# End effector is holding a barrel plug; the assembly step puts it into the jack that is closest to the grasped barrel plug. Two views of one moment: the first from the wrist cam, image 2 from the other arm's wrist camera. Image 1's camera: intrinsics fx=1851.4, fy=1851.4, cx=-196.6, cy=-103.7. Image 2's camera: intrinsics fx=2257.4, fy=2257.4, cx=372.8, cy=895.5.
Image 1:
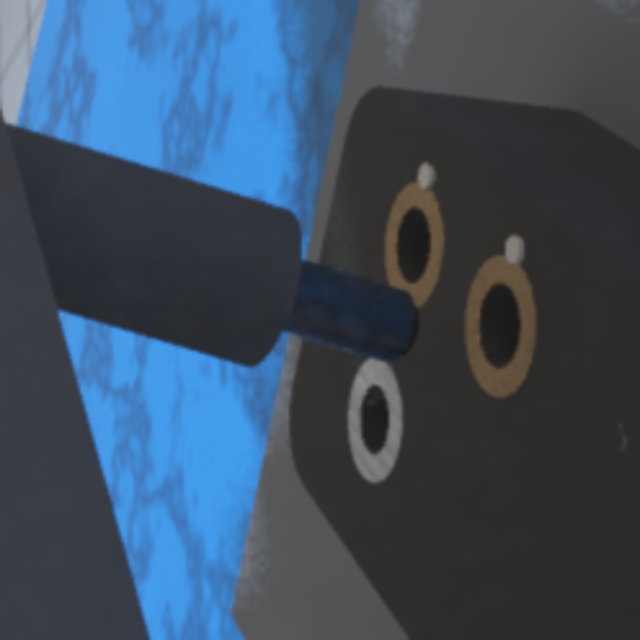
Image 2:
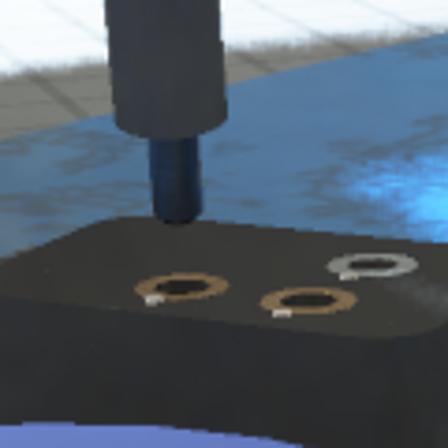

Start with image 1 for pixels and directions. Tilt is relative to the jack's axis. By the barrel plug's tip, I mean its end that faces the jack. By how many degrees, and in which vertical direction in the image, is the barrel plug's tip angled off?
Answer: 10° down
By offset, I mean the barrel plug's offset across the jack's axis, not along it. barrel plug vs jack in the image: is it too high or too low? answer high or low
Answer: low
